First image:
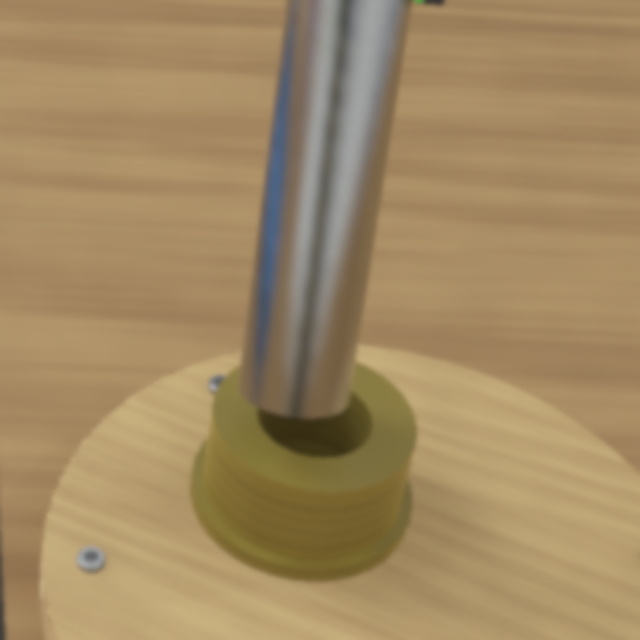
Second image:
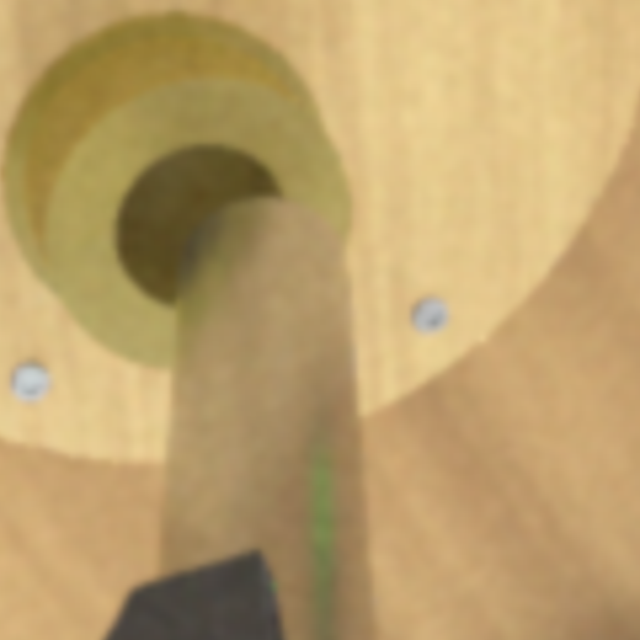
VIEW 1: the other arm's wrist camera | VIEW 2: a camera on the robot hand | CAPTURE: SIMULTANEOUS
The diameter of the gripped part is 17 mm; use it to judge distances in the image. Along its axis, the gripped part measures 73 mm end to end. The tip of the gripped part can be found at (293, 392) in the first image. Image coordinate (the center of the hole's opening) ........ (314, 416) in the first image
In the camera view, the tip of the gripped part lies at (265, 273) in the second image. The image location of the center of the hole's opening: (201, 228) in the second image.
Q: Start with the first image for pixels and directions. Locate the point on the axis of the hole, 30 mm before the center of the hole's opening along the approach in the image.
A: (343, 264)
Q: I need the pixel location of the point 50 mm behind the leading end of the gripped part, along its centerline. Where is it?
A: (339, 67)
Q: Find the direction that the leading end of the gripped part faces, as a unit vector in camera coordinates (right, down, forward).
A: [-0.09, 0.92, 0.37]
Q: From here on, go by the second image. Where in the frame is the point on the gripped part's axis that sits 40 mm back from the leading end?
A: (264, 518)
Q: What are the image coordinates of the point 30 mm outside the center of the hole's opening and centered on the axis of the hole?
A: (278, 349)
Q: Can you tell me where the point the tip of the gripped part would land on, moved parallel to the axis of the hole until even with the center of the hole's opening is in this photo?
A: (246, 245)
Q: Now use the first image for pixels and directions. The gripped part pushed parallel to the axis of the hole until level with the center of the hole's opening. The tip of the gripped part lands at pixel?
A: (287, 427)
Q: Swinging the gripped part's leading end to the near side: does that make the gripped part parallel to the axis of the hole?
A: No
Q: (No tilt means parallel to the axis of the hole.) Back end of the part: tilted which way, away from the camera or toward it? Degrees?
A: Away from the camera, 16°
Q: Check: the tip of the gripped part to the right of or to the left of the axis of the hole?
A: Left
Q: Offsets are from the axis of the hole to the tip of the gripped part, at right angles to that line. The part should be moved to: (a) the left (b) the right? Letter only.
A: b
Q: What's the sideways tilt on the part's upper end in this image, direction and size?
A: Left, 2°
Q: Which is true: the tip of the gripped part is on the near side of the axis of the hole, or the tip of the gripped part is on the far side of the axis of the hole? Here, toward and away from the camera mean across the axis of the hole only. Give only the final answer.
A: Near side
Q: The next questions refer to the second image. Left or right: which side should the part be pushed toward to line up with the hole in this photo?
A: left
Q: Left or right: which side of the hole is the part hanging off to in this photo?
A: right
